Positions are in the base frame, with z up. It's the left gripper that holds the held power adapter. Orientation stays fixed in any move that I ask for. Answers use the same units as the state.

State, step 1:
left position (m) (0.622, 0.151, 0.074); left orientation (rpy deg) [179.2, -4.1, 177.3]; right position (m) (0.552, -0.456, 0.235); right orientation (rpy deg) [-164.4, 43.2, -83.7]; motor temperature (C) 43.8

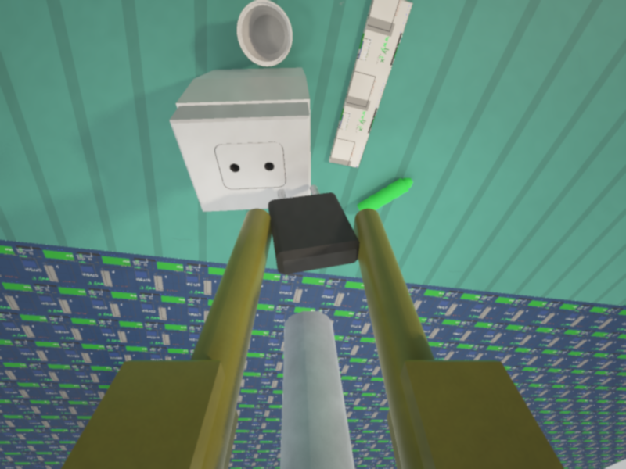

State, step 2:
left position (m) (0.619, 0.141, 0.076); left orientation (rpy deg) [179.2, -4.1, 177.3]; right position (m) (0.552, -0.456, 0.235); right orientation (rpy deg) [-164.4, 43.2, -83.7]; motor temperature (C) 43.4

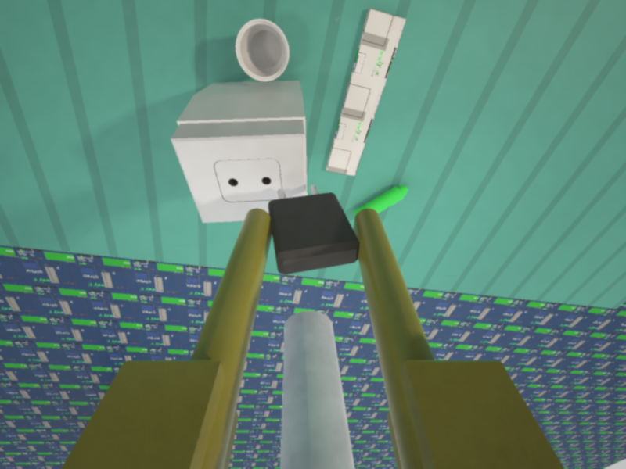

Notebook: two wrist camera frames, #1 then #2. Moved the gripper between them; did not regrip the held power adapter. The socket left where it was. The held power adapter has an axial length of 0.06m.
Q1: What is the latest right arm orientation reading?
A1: [-164.4, 43.2, -83.7]
